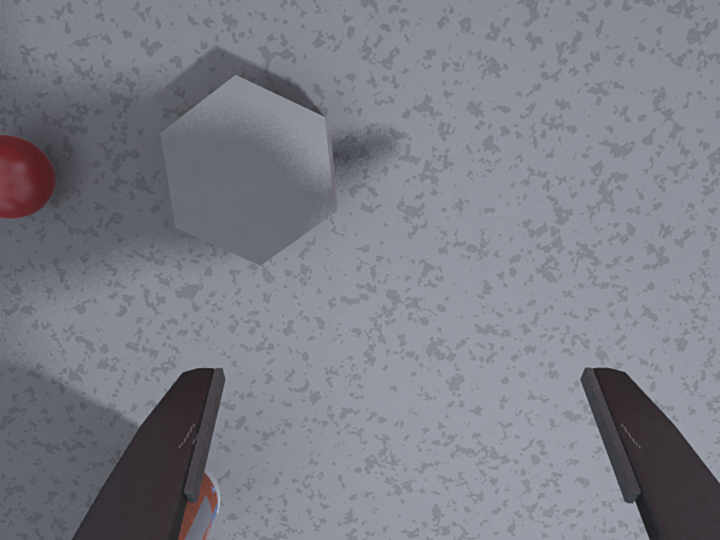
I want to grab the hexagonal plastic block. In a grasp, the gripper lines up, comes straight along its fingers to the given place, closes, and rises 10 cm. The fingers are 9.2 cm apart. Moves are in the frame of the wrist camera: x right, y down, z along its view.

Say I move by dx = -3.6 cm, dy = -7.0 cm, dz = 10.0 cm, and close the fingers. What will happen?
A finger hits the hexagonal plastic block on the way in.

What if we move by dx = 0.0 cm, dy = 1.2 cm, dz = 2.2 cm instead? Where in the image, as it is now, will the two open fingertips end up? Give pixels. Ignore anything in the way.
(242, 400) and (552, 400)

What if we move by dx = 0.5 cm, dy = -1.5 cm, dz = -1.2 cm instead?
(234, 317) and (623, 316)

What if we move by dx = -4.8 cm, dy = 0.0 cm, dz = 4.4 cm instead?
(114, 348) and (386, 348)

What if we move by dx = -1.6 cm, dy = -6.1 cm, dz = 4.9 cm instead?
(213, 170) and (479, 169)
